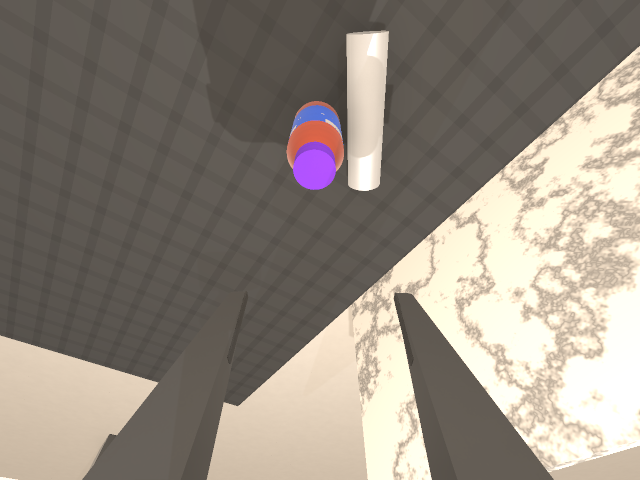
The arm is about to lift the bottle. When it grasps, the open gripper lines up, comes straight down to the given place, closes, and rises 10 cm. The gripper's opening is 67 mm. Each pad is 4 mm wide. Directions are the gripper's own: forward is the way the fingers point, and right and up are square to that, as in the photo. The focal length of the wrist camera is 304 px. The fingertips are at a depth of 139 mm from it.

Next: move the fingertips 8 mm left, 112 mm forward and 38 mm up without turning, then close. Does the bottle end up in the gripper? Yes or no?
No

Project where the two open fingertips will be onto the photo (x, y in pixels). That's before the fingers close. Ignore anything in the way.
[260, 132] and [359, 132]

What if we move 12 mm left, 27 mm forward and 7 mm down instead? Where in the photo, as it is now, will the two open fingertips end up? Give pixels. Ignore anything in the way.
[238, 265] and [361, 266]

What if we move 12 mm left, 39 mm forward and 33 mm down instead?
[248, 283] and [355, 284]
